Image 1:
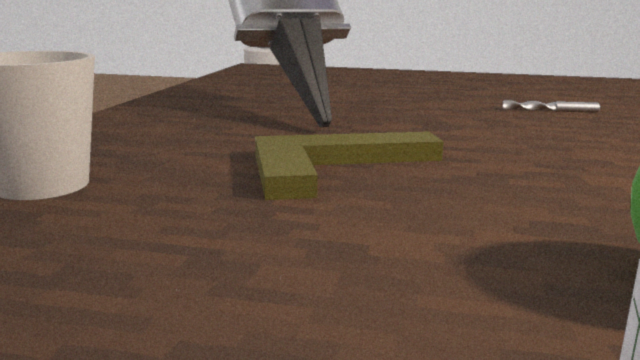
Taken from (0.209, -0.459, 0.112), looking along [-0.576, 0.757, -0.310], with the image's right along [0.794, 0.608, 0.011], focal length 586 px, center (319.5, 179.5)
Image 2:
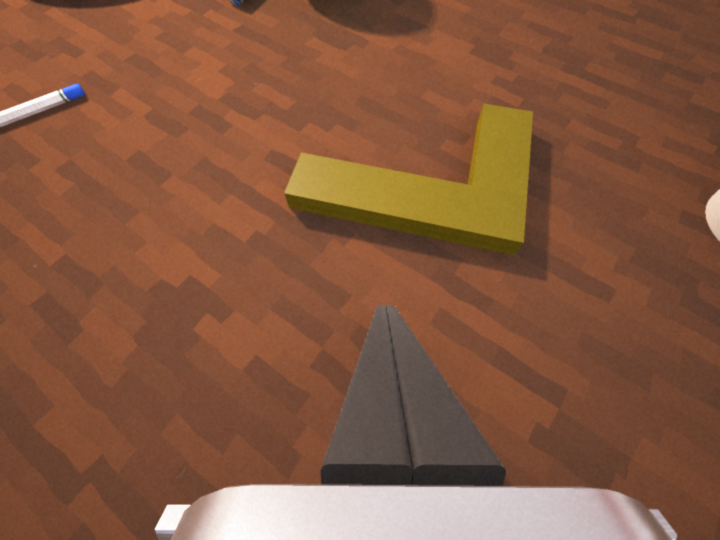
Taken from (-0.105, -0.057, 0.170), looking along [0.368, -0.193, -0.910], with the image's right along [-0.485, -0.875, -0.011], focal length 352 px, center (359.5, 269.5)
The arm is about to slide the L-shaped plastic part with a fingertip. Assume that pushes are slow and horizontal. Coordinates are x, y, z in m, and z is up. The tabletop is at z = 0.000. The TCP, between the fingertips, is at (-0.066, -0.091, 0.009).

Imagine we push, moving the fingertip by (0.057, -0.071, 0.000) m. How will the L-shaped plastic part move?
It slides along with almost no turn.

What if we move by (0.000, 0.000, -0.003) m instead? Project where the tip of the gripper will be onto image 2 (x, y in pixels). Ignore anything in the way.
(385, 314)

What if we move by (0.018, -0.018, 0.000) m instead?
(398, 265)

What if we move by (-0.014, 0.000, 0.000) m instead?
(400, 338)

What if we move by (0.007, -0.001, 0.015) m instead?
(380, 288)
